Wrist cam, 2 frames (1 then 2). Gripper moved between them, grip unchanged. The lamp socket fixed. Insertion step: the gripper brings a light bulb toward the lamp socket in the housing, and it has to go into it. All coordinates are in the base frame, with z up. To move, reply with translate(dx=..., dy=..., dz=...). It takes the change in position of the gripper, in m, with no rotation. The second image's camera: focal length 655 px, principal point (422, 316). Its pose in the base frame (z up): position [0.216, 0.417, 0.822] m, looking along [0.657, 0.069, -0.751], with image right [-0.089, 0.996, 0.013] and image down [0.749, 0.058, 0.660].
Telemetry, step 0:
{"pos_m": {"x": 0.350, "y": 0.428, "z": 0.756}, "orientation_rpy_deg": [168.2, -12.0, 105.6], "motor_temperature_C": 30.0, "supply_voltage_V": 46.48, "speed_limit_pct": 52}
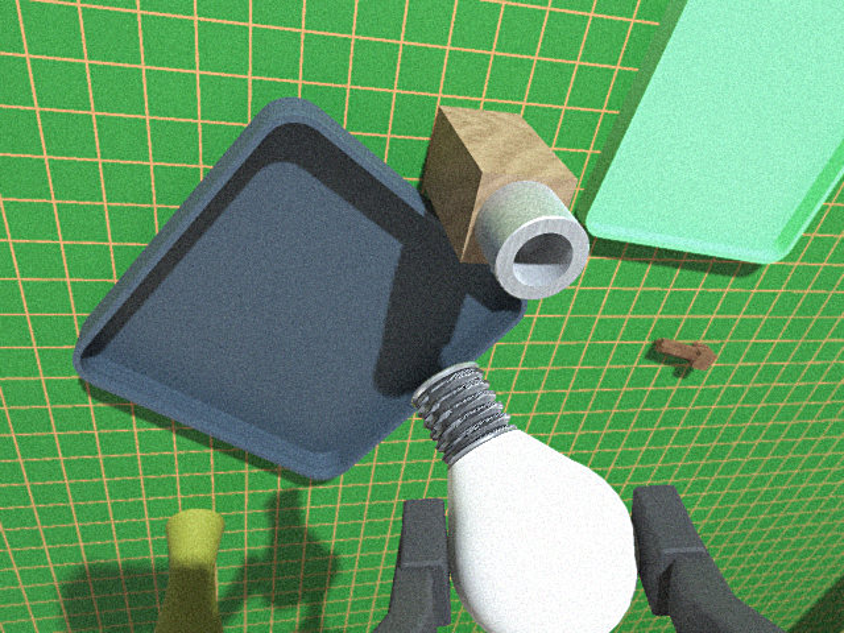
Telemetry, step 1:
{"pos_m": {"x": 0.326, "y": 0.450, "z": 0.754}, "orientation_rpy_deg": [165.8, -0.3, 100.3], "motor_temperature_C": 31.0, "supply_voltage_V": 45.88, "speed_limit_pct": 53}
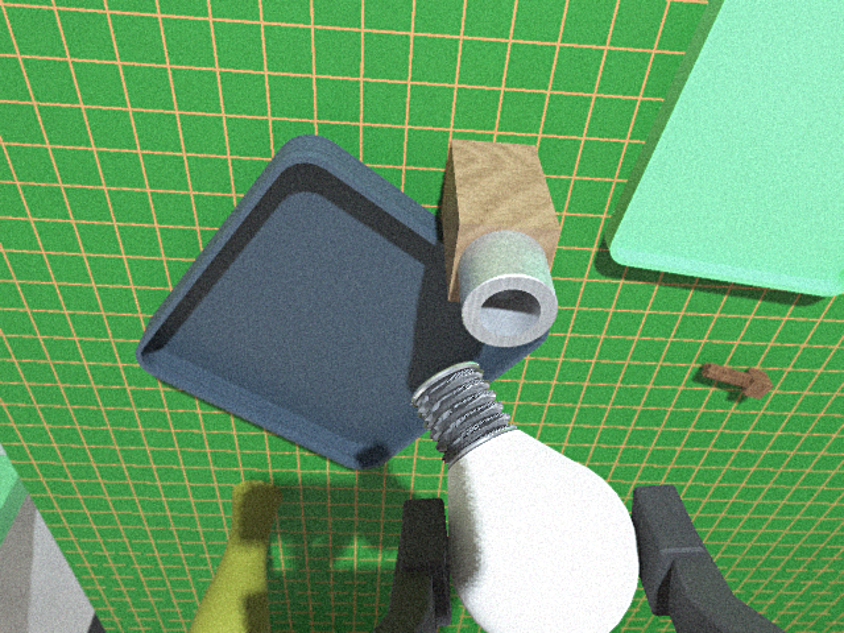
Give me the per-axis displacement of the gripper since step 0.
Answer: {"x": -0.024, "y": 0.022, "z": -0.002}
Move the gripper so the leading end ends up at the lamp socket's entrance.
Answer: translate(dx=0.021, dy=0.024, dz=-0.049)
